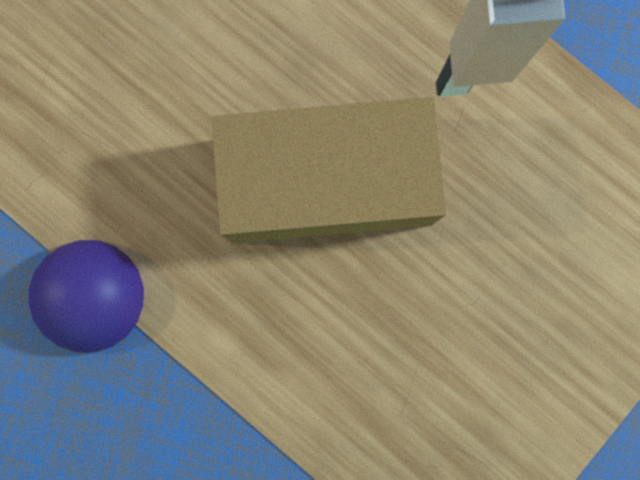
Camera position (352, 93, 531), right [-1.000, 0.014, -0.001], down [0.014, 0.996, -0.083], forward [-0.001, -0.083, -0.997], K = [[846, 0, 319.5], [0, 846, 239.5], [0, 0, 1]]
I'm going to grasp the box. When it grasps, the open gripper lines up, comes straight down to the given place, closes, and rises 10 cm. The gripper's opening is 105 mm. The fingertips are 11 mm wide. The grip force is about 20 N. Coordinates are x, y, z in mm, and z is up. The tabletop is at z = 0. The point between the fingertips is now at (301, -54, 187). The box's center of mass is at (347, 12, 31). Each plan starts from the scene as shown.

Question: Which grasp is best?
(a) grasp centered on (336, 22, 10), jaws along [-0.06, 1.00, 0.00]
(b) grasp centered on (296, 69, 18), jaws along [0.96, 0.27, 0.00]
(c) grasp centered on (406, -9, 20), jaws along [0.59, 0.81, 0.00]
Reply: (a)

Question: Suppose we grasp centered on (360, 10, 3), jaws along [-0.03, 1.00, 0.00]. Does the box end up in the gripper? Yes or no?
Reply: Yes

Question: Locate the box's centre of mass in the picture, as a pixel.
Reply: (327, 173)

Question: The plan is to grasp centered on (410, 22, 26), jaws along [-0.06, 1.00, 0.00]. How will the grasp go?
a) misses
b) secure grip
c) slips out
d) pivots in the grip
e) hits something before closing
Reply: b

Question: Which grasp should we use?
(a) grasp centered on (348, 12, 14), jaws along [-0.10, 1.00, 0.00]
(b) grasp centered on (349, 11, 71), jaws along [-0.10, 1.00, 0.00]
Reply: (a)

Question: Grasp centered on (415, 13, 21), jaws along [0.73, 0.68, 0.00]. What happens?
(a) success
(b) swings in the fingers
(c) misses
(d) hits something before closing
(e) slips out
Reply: d

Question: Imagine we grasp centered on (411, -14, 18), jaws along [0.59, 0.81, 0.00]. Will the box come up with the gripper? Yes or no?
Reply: No

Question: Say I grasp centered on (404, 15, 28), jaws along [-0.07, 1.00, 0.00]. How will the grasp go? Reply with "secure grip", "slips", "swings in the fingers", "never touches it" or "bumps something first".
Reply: secure grip

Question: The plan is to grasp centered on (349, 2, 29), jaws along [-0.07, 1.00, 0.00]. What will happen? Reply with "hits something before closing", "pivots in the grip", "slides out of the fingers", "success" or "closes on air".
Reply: success
